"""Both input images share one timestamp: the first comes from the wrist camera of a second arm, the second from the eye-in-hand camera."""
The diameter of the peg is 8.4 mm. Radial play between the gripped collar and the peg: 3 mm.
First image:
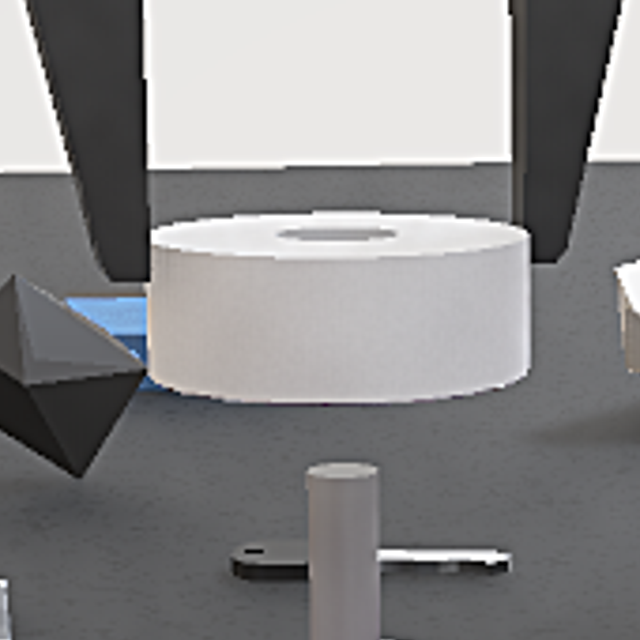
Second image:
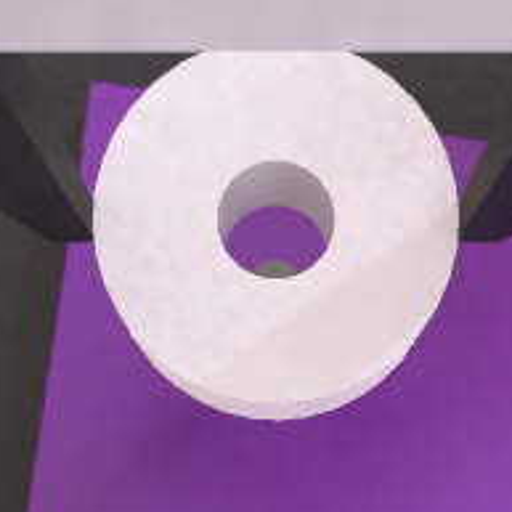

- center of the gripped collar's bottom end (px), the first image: (339, 371)
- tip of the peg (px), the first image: (342, 470)
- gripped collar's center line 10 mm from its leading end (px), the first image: (338, 287)
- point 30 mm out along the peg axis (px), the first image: (338, 216)
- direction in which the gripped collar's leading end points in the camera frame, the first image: [0.00, 0.97, 0.23]
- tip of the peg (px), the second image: (274, 288)
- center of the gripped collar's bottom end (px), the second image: (275, 257)
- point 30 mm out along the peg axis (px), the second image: (274, 223)
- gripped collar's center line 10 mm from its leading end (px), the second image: (275, 235)
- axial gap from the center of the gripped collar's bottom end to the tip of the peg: 12 mm
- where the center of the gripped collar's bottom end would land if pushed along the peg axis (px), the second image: (275, 280)
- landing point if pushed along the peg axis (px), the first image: (341, 468)
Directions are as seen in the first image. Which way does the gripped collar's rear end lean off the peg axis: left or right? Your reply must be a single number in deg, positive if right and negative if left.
0
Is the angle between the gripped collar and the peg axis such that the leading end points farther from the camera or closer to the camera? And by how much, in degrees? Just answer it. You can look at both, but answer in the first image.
0°
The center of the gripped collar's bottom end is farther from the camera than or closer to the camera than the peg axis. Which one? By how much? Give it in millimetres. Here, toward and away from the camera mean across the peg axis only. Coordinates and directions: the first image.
1 mm farther
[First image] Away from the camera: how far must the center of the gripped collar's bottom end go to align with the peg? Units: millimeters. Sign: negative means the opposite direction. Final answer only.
-1
